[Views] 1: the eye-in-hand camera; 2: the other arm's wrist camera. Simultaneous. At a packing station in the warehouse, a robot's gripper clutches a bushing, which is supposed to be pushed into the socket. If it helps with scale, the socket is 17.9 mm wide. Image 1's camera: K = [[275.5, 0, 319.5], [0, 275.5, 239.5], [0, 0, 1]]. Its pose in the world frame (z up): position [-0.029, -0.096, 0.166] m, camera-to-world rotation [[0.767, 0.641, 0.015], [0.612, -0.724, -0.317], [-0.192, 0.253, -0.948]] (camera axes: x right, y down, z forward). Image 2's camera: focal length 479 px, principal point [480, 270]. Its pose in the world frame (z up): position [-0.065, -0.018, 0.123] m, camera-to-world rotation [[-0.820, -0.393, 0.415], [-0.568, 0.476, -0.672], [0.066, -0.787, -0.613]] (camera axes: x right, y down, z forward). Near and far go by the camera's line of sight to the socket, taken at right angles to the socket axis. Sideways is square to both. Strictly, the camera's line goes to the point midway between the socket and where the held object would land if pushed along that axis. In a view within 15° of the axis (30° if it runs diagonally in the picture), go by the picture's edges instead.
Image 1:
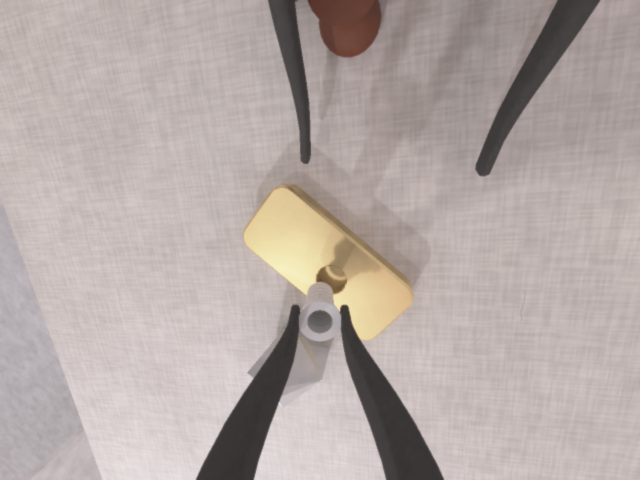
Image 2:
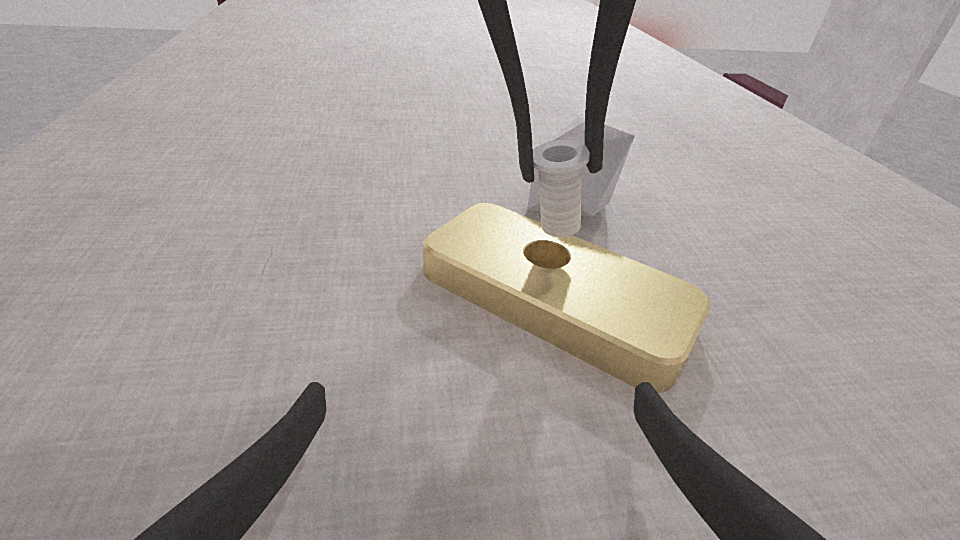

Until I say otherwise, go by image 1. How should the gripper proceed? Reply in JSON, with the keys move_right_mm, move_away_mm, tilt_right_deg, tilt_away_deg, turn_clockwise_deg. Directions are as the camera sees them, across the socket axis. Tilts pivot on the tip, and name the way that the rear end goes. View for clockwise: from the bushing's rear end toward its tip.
{"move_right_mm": 2.8, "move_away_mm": -6.2, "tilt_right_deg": -10, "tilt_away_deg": 6, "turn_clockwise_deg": 0}
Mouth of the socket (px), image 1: [331, 280]
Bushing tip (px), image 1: [319, 294]
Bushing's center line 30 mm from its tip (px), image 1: [319, 321]
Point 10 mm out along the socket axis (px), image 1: [328, 287]
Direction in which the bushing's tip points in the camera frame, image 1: [0.00, -0.22, 0.97]
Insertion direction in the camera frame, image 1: [0.19, -0.25, 0.95]
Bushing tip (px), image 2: [560, 225]
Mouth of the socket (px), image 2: [547, 253]
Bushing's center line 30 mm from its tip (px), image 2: [559, 154]
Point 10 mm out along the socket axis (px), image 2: [551, 232]
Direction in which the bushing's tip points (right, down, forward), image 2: [0.12, 0.75, 0.65]
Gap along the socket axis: 10 mm
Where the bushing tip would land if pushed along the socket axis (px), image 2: [556, 246]
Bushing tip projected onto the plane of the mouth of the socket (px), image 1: [323, 287]
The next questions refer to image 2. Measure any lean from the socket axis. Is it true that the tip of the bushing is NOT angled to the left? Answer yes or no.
yes
